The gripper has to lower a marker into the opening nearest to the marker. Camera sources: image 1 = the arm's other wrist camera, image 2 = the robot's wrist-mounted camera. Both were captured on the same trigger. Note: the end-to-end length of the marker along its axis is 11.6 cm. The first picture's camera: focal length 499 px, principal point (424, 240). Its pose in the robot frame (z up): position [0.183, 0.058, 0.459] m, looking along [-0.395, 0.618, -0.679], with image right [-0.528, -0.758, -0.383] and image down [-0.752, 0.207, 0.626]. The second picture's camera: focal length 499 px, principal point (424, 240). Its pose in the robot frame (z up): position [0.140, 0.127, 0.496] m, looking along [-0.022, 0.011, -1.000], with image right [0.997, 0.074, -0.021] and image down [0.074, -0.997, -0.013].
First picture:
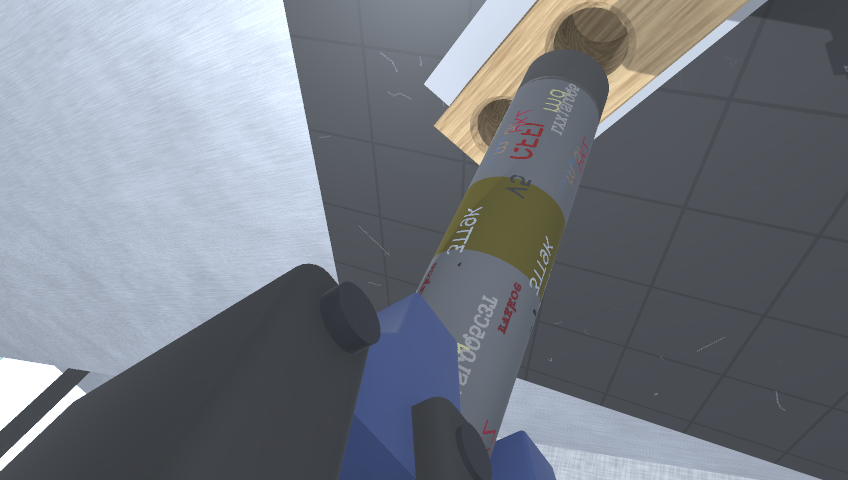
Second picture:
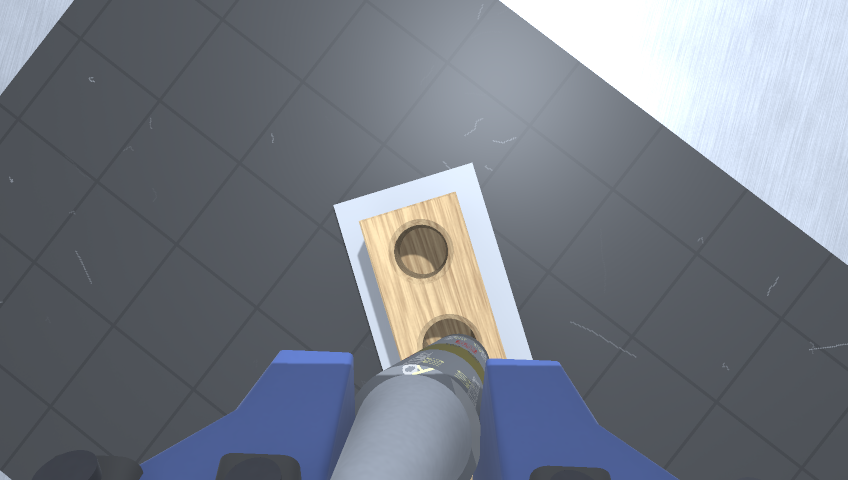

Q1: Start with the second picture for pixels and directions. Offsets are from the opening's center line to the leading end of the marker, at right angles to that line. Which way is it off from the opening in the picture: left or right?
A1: Right
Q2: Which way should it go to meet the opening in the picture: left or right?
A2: Left
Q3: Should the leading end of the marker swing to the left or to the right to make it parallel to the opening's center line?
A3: Left
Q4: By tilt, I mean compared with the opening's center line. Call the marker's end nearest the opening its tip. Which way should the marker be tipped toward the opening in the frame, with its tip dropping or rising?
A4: rising
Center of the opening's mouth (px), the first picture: (588, 48)
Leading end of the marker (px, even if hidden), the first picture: (566, 85)
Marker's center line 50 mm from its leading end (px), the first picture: (492, 264)
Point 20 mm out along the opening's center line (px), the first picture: (574, 80)
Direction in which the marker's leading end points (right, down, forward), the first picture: [0.39, -0.74, 0.55]
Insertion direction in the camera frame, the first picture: [0.38, -0.63, 0.68]
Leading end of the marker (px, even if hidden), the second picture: (458, 365)
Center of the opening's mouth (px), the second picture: (449, 346)
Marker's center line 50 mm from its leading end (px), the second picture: (437, 396)
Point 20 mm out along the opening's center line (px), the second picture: (451, 360)
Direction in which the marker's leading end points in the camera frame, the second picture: [0.14, 0.13, 0.98]
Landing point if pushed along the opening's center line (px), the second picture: (454, 347)
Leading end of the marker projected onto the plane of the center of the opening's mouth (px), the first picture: (585, 42)
